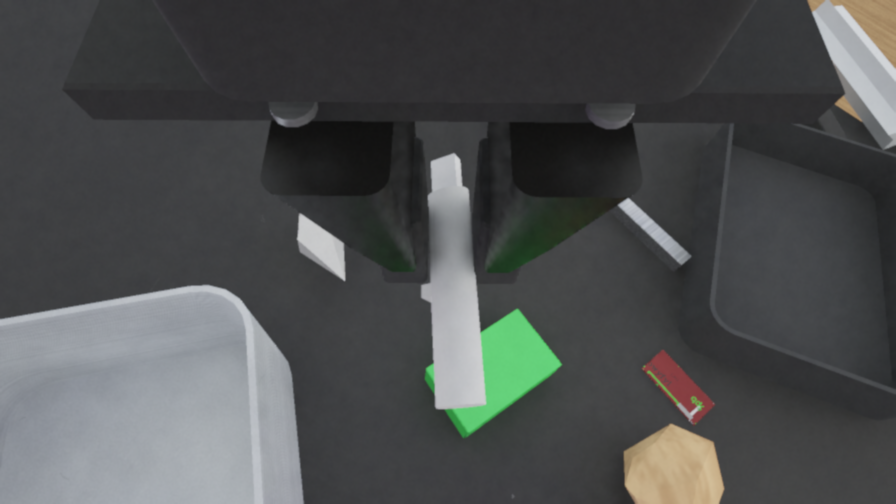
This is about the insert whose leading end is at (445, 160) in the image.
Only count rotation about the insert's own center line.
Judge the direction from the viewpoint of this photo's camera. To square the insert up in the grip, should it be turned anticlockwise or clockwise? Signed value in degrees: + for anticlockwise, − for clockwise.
-27
